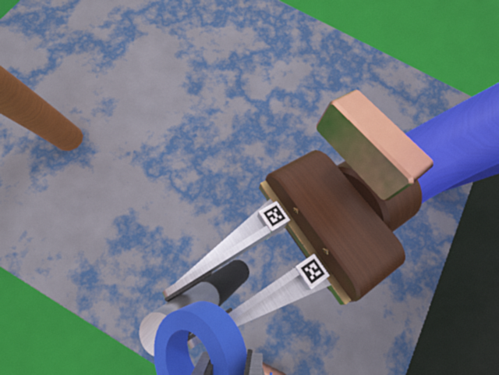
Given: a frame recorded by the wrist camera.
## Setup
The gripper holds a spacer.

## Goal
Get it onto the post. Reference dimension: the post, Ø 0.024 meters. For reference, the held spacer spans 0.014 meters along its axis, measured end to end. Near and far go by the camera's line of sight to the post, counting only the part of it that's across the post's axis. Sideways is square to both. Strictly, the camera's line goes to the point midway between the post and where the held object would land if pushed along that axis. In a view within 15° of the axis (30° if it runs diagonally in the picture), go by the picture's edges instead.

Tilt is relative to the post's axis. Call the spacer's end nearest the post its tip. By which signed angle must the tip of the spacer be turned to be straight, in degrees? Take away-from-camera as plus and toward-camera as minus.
+12°
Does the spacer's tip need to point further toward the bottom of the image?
No
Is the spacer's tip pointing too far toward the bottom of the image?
Yes
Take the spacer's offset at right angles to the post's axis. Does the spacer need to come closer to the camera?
No.
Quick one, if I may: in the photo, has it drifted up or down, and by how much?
Down, 23.4 mm
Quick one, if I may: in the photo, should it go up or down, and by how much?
Up, 23.4 mm
